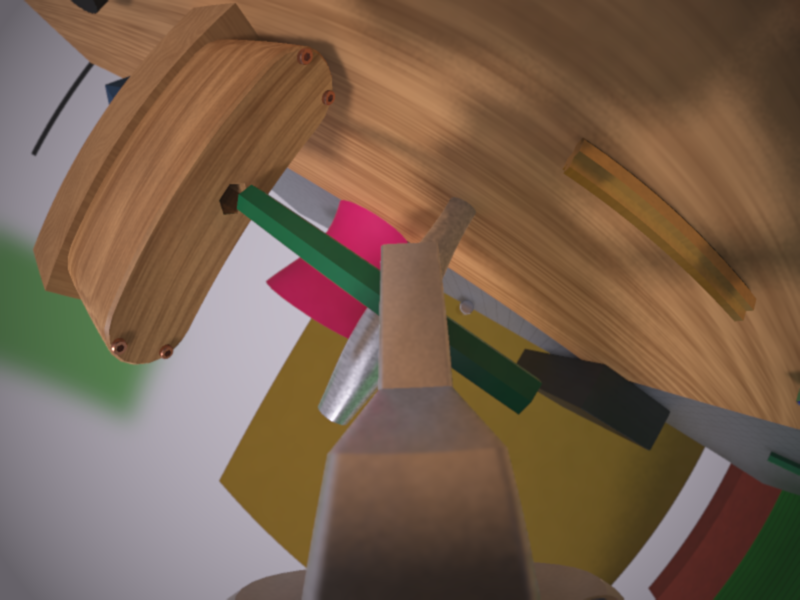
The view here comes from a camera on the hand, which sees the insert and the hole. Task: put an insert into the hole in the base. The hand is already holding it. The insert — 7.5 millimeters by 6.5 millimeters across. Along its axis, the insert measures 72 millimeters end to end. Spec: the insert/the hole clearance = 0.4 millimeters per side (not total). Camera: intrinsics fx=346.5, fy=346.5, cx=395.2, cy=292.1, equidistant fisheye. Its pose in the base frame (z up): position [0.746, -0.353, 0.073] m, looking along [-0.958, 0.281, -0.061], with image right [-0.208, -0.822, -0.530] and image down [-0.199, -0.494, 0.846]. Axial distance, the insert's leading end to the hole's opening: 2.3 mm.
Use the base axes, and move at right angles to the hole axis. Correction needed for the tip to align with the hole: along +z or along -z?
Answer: +z

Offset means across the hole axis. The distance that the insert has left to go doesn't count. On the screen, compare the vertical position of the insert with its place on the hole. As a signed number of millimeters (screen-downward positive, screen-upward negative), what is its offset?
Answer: -1.8 mm

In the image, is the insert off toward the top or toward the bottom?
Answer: Top

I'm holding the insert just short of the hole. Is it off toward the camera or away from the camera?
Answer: It's off away from the camera.

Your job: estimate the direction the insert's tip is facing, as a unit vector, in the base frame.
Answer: [0.01, 1.00, -0.06]

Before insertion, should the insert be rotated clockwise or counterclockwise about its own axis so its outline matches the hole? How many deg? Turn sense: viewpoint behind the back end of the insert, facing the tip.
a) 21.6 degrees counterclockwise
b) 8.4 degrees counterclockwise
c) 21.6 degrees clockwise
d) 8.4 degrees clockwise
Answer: a

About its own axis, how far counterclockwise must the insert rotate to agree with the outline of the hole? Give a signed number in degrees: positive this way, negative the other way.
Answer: 21.6

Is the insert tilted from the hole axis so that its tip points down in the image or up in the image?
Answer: Up

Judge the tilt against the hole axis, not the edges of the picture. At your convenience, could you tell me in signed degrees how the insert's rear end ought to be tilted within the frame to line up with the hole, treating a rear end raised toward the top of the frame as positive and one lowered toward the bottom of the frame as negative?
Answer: +3.6°

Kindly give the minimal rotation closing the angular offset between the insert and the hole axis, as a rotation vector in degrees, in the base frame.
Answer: [4, 0, 1]

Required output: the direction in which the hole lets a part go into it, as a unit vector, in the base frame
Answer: [0.00, 1.00, 0.00]
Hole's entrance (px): (234,198)
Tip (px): (249,199)
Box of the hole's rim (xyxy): [220, 183, 247, 214]
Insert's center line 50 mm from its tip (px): (427,325)
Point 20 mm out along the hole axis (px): (291,233)
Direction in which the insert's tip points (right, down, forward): [-0.79, -0.55, 0.27]
